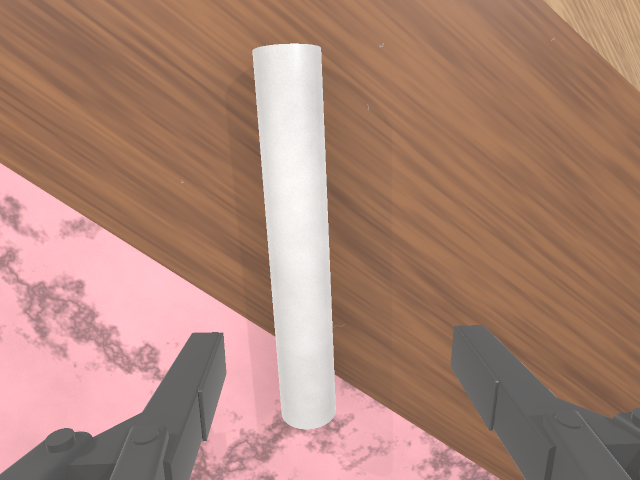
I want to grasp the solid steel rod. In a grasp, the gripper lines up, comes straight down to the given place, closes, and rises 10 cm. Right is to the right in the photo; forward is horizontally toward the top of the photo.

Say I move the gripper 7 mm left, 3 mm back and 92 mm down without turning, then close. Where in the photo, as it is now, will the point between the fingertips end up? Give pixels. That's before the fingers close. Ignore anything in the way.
(309, 260)

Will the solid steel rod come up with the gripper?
No

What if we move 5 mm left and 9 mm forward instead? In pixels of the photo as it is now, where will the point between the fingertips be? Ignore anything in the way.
(322, 322)

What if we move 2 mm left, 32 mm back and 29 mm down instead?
(326, 385)

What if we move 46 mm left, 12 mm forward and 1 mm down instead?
(175, 313)

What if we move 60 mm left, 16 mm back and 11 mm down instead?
(148, 382)
